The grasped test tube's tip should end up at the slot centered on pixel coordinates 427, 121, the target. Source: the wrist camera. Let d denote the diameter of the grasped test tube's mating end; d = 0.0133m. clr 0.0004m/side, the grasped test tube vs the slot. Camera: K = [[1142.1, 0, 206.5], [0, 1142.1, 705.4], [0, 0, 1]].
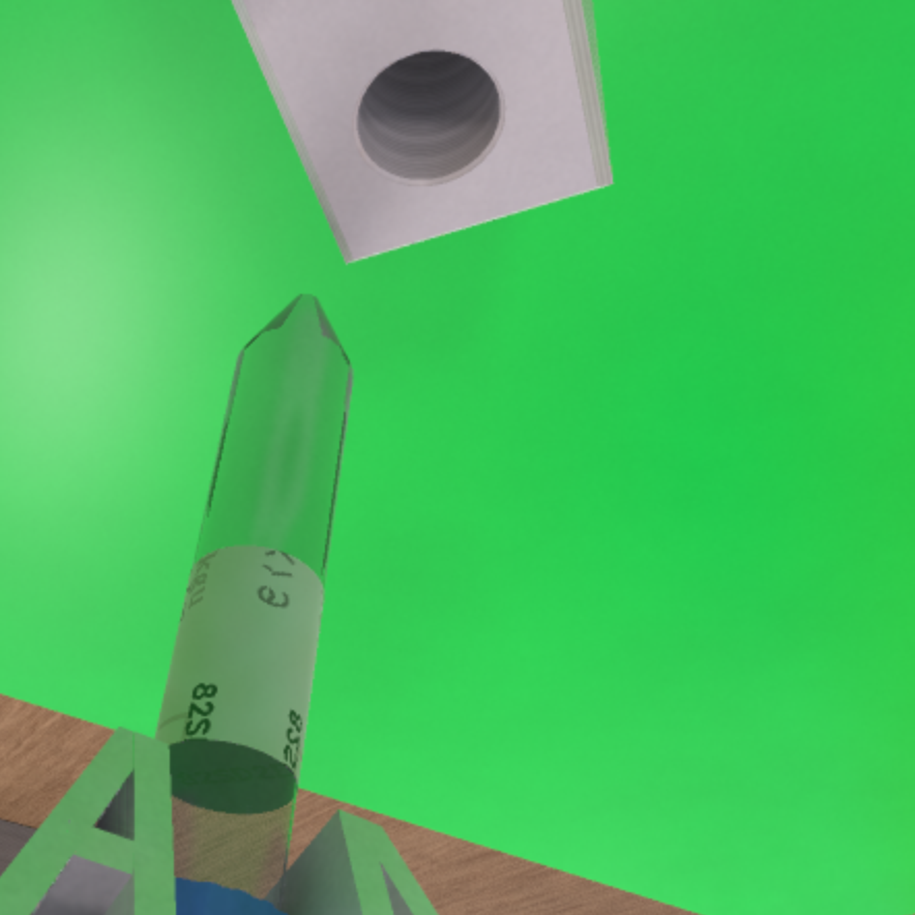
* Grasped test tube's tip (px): [306, 305]
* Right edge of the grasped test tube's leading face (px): [320, 305]
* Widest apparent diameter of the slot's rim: 146 px
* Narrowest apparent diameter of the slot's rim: 125 px
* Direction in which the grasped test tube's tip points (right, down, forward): [0.16, -0.84, 0.52]
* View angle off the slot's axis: 36°
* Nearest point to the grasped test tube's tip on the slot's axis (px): [427, 133]
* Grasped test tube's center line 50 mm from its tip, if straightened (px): [284, 680]
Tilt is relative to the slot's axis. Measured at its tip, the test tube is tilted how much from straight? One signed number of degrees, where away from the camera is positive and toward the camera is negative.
+5°
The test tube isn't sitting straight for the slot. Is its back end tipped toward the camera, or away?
Toward
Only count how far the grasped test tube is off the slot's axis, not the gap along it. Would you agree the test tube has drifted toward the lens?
No
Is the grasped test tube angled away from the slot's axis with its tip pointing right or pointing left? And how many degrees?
Right, 4°
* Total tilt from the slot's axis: 7°
